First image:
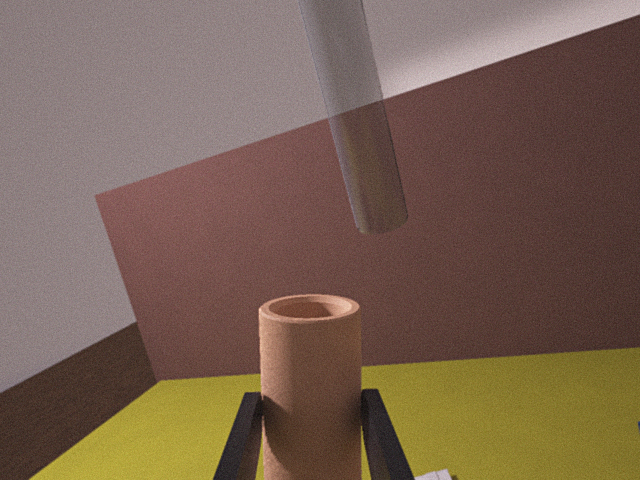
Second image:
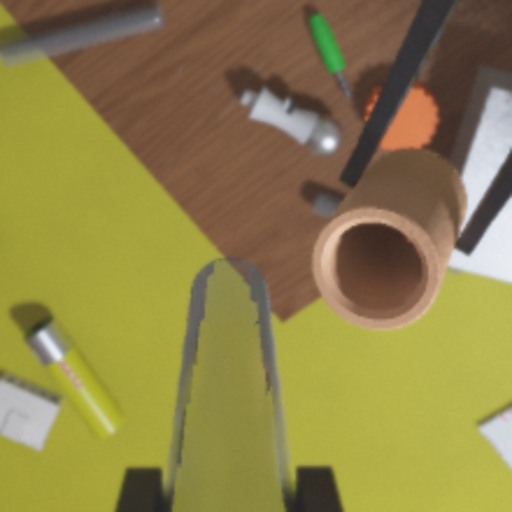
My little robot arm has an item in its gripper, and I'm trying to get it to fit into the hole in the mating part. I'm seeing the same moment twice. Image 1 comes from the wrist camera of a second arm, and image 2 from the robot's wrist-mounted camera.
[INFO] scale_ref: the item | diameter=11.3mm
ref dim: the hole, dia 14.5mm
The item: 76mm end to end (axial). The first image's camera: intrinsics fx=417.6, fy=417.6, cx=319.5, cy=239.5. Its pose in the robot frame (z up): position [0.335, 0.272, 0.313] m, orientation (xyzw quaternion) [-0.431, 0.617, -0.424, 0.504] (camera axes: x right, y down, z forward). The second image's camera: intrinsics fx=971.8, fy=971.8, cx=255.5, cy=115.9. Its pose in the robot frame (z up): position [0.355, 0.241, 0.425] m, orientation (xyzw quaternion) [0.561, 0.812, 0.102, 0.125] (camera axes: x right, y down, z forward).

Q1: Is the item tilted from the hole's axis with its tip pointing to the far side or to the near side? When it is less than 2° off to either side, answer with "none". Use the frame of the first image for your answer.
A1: Far side
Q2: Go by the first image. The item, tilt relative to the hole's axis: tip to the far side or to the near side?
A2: Far side
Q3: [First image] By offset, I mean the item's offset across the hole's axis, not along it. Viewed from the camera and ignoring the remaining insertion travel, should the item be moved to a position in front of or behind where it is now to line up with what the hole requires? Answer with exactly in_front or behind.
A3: in_front
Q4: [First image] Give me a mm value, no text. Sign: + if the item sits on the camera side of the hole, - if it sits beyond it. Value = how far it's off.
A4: -9.5
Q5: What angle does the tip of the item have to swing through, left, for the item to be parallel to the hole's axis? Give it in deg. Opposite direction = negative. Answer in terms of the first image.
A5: 14
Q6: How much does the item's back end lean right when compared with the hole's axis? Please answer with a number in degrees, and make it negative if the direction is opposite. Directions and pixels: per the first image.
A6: -14
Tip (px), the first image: (383, 224)
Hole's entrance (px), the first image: (310, 306)
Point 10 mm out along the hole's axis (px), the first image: (309, 256)
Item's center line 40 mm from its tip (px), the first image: (335, 25)
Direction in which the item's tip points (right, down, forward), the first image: [0.27, 0.90, 0.34]
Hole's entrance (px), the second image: (373, 269)
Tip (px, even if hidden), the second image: (229, 293)
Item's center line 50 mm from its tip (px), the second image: (229, 460)
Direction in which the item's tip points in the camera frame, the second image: [-0.03, -0.13, 0.99]
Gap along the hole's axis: 15.5 mm
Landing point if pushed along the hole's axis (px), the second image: (262, 256)
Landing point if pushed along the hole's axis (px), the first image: (383, 294)
